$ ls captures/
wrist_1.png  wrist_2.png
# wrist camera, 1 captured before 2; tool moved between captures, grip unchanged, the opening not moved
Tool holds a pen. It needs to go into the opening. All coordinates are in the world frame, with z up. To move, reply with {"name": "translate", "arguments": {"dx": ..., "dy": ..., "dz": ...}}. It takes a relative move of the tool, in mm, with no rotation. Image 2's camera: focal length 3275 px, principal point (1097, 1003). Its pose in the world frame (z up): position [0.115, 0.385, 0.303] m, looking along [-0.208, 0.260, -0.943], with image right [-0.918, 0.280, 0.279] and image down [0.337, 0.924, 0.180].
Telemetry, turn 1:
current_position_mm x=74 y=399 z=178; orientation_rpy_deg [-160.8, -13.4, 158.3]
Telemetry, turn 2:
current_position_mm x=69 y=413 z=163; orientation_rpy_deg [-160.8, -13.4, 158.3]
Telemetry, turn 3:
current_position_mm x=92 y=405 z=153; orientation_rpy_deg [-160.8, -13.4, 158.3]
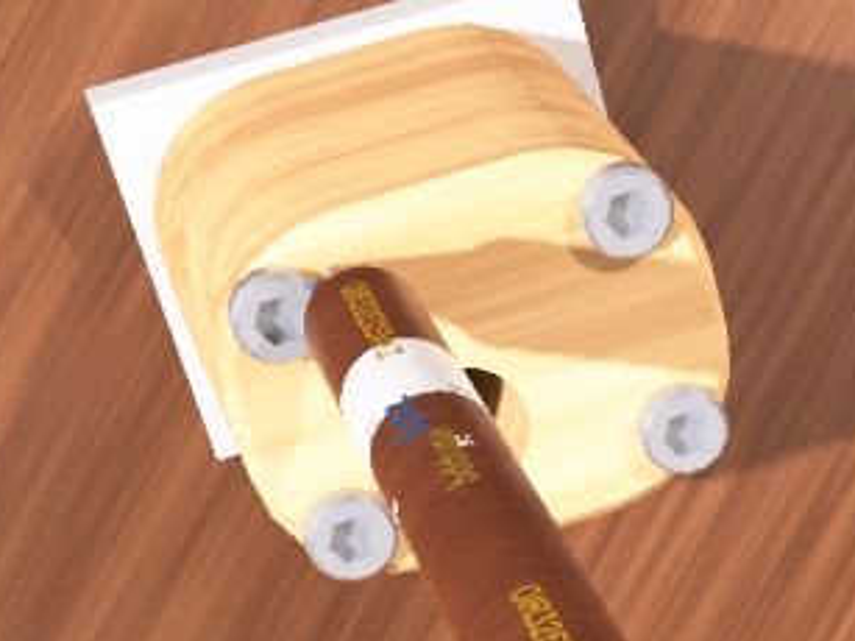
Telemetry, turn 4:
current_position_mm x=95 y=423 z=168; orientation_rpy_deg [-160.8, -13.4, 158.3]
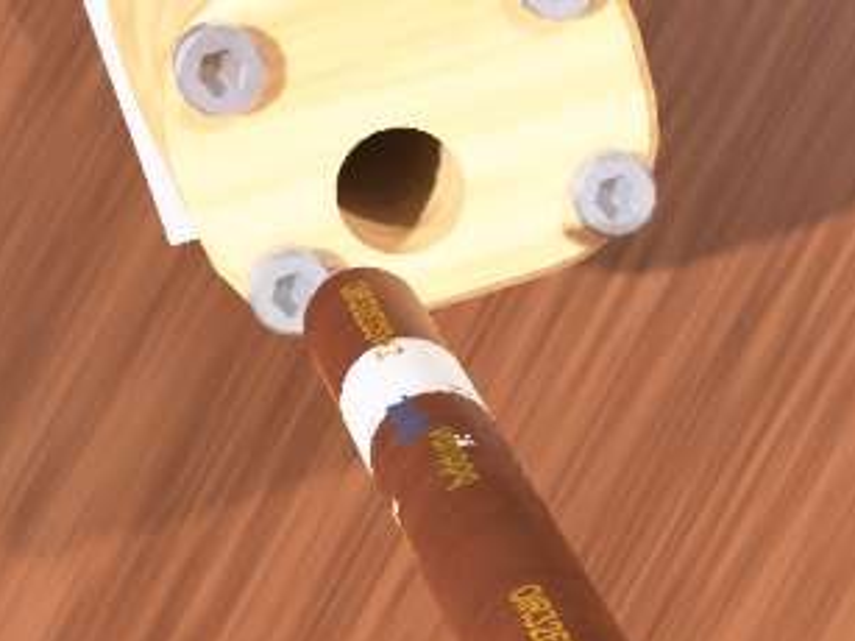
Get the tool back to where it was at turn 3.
{"name": "translate", "arguments": {"dx": -3, "dy": -18, "dz": -15}}
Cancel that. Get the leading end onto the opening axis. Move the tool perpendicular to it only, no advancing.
{"name": "translate", "arguments": {"dx": -8, "dy": 3, "dz": -1}}
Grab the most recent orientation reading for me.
[-160.8, -13.4, 158.3]
